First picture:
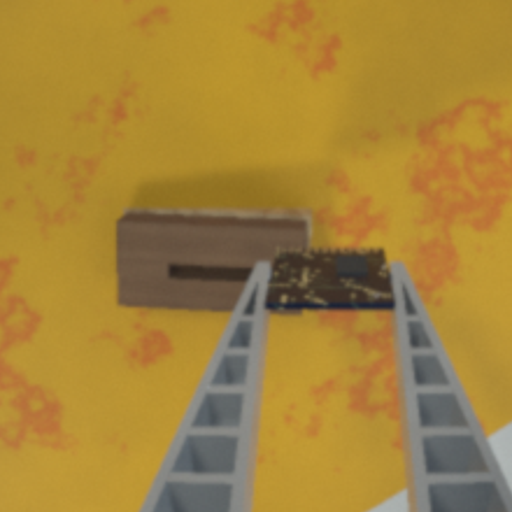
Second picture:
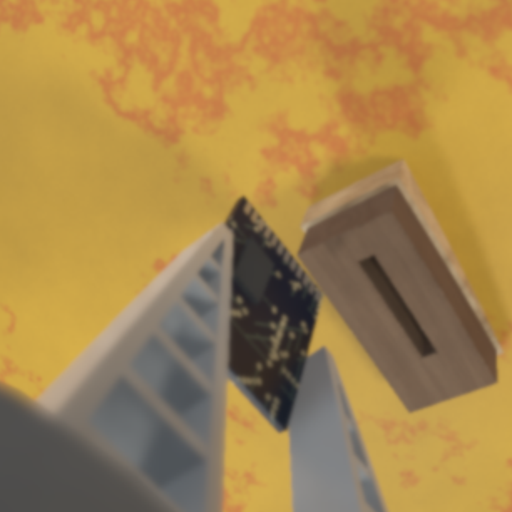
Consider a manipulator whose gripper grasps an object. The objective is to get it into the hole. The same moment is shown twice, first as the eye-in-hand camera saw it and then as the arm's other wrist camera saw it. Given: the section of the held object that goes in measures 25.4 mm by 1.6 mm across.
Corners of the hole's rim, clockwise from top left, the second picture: [358, 262], [373, 255], [437, 352], [422, 358]
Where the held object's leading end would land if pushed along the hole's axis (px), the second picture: [291, 225]
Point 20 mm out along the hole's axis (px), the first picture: [210, 296]
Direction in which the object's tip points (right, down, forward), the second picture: [0.22, -0.55, 0.80]
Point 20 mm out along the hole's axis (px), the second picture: [388, 371]
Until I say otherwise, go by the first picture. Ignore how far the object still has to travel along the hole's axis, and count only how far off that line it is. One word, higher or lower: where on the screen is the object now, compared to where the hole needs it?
higher
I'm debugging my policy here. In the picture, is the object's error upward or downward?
Upward
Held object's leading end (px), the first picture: [330, 251]
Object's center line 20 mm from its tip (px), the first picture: [330, 276]
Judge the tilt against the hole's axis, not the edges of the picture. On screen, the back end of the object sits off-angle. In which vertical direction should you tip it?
Up
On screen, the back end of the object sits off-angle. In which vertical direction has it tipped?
Down
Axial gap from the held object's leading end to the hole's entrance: 9 mm
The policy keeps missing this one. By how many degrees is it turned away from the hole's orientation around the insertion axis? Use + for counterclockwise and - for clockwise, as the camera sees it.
3°
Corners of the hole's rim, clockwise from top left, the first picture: [168, 264], [275, 269], [275, 283], [168, 278]
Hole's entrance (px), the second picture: [399, 309]
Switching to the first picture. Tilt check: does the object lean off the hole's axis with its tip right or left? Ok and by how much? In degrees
0°
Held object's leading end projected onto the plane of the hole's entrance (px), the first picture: [330, 243]
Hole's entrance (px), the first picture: [221, 274]
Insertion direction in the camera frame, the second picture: [0.26, -0.57, 0.78]
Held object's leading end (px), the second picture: [281, 247]
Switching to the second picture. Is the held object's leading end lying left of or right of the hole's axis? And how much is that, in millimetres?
26 mm left
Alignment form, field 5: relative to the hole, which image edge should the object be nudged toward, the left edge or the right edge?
Right edge
